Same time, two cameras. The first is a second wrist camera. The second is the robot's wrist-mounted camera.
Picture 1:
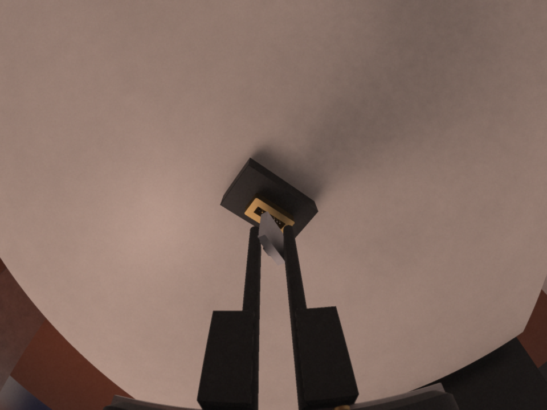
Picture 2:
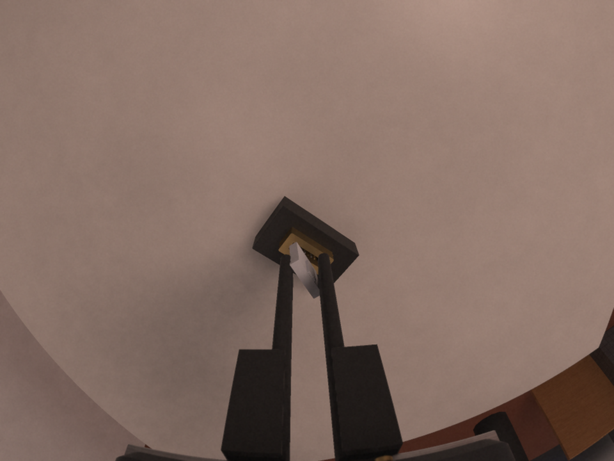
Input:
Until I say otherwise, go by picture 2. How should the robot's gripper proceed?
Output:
Swing the gripped connector's tail end 3.6 degrees left and 5.3 degrees farther from the camera, pivoting on its leading end. Twist it 23.9 degrees counterclockwise, as seen from its tail end. Shift the gripped connector 2.3 mm right and 1.8 mm farther from the camera. Then slide it straight in.

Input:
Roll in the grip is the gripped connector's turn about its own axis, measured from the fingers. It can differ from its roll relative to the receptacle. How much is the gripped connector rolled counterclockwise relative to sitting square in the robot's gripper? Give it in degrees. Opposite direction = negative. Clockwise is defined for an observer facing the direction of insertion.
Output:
+28.8
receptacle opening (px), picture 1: (269, 218)
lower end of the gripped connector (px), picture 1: (273, 225)
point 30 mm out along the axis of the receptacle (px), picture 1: (270, 241)
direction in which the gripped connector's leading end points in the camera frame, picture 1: [0.04, -0.50, 0.87]
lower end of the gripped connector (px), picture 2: (302, 258)
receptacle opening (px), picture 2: (306, 255)
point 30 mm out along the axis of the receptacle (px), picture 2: (307, 282)
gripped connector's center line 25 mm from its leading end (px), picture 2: (306, 278)
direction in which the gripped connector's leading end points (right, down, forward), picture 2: [-0.08, -0.33, 0.94]
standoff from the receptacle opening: 7.0 mm
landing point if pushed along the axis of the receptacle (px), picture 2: (302, 252)
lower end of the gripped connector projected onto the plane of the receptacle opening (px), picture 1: (273, 220)

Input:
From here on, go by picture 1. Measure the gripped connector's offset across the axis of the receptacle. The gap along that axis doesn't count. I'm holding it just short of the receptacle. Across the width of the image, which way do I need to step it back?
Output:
To the left.

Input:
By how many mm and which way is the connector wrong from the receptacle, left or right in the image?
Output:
2.3 mm right
